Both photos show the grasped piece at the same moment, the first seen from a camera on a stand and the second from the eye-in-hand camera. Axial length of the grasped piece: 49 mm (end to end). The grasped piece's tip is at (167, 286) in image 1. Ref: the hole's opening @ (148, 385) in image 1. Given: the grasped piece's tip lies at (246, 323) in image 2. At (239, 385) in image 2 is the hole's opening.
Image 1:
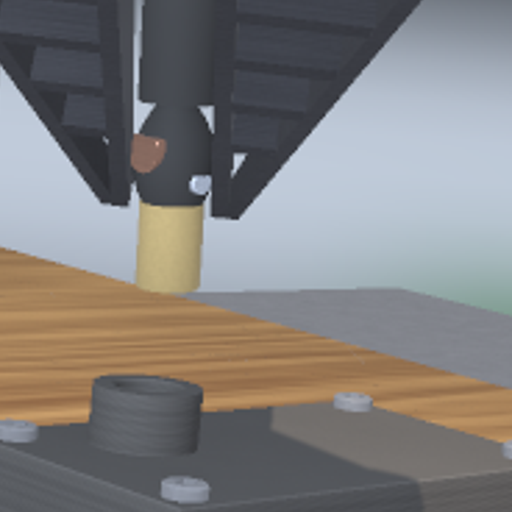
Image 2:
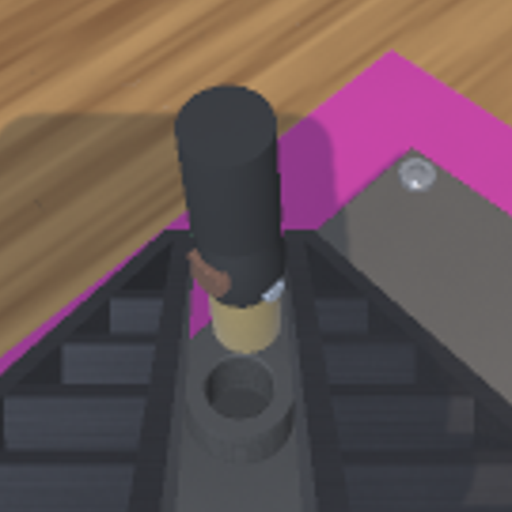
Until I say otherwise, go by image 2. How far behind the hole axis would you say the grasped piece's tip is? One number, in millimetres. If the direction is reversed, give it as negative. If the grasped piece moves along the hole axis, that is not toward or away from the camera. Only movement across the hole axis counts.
1.4
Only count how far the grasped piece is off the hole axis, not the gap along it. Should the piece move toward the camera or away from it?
toward
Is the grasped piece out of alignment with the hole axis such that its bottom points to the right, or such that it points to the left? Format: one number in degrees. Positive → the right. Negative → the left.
2
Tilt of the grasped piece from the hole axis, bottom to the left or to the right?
right
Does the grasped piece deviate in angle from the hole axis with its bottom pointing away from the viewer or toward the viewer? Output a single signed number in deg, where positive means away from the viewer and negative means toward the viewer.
4
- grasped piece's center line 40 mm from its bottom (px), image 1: (181, 31)
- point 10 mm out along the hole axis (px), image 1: (155, 321)
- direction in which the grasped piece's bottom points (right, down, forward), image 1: [-0.06, 0.99, 0.10]
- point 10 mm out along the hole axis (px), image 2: (239, 351)
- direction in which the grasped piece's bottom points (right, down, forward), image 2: [0.06, 0.68, 0.73]
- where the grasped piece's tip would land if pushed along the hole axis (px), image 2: (248, 376)
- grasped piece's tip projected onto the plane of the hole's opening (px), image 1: (157, 384)
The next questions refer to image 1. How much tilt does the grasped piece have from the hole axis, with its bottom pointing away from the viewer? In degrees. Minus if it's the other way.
4
